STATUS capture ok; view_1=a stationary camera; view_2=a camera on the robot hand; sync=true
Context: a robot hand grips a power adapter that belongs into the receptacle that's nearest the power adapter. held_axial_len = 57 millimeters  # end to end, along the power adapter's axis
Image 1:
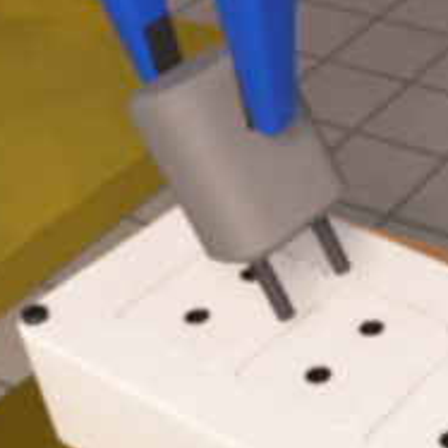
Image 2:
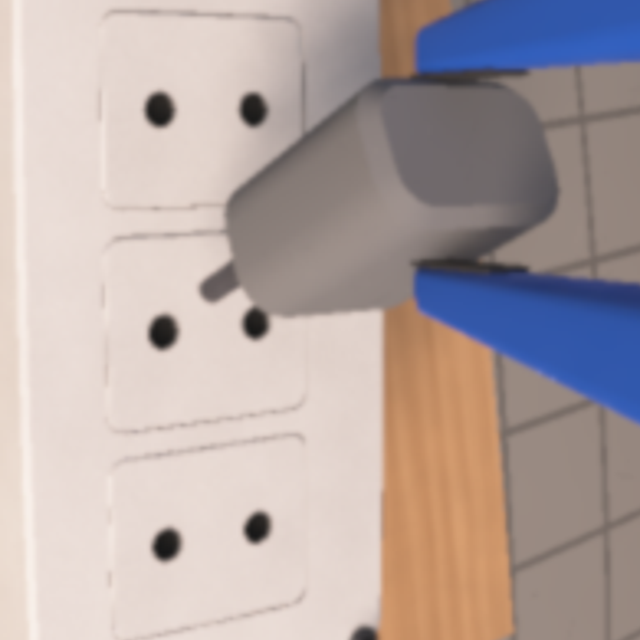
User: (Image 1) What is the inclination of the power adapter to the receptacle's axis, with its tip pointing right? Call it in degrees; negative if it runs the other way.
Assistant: 17

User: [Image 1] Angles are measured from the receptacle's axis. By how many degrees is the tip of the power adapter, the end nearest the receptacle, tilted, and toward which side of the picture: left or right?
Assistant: 17° to the right

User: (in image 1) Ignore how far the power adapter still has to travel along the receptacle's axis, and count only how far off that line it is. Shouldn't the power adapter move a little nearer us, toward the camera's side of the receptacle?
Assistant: Yes

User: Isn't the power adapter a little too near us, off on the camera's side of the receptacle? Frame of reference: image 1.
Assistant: No

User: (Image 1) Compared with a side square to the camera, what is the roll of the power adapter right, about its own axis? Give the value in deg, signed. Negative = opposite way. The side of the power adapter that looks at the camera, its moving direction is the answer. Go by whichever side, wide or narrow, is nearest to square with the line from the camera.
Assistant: 34

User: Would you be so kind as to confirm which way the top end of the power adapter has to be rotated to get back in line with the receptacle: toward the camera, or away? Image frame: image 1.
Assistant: Toward

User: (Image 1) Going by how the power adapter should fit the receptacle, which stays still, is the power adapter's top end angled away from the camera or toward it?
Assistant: The top end is angled 17 degrees away from the camera.

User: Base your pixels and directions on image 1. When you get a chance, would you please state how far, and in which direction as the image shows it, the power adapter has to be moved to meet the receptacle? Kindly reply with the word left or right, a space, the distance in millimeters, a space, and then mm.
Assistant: right 4 mm
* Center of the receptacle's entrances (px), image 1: [345, 350]
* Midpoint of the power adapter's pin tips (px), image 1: [316, 294]
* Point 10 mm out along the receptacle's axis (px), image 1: [340, 318]
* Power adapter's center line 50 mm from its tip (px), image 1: [213, 95]
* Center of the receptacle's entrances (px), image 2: [211, 327]
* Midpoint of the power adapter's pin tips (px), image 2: [258, 288]
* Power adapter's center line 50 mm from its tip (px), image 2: [440, 166]
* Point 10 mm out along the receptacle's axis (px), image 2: [243, 333]
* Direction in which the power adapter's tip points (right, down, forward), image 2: [-0.45, 0.41, 0.79]
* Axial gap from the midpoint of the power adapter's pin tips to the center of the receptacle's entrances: 13 mm
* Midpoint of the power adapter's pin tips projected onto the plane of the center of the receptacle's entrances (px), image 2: [216, 282]
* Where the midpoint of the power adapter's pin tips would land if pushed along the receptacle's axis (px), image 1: [323, 335]

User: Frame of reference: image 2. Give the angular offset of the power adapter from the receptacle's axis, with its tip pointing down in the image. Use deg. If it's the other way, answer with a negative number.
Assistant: 23

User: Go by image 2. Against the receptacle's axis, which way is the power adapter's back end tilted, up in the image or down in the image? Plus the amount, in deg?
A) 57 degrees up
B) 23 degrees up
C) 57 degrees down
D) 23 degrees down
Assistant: B

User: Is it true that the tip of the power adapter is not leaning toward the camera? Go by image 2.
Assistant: Yes

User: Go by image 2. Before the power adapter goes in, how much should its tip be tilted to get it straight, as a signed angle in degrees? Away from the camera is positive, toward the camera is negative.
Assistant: -7°
